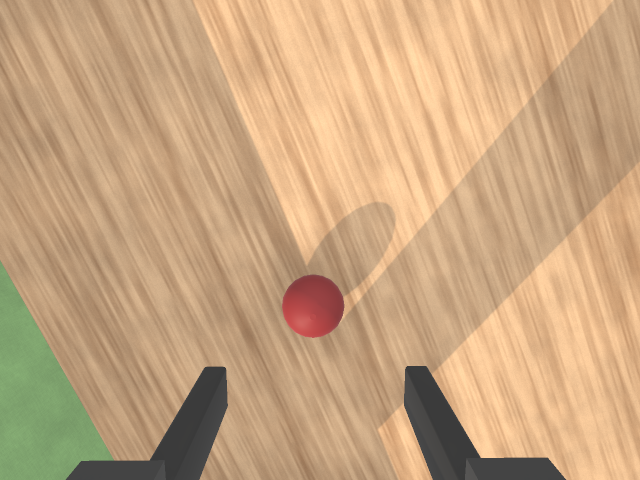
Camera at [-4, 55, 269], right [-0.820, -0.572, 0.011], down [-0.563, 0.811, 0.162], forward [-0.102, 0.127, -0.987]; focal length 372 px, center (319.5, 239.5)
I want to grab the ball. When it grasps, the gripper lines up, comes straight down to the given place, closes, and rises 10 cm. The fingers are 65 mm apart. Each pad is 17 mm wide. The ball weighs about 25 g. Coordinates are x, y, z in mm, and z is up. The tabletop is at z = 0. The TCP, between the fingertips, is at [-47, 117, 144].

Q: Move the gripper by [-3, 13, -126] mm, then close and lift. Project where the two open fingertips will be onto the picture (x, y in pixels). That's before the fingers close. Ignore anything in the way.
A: [263, 305] and [355, 304]

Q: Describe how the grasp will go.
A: It's held firmly, and lifts cleanly.

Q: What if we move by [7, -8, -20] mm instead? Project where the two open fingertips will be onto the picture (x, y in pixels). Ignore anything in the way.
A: [234, 338] and [391, 337]

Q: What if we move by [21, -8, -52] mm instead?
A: [225, 295] and [357, 294]
